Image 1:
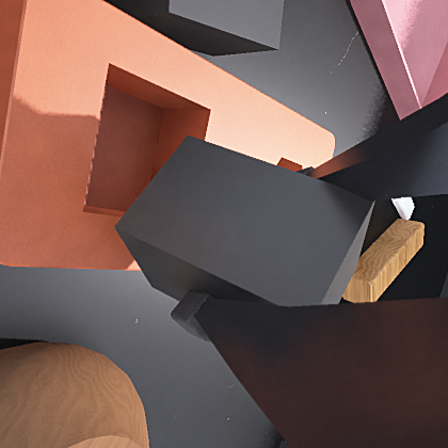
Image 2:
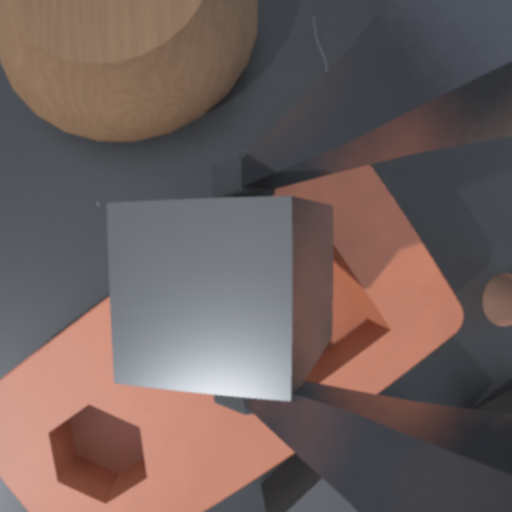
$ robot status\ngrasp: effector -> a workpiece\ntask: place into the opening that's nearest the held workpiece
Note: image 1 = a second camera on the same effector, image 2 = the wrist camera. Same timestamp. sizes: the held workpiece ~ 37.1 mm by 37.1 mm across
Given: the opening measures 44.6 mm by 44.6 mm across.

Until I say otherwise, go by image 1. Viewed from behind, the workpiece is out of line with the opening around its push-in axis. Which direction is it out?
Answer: Clockwise

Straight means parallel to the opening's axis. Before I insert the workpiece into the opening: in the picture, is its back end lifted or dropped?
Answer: Dropped

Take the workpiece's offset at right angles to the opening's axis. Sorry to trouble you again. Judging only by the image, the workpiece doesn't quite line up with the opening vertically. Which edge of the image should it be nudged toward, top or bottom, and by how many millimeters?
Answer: Top, 18.4 mm

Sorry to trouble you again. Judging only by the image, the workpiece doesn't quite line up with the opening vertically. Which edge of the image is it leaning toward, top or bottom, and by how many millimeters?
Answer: Bottom, 18.4 mm

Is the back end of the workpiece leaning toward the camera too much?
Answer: No
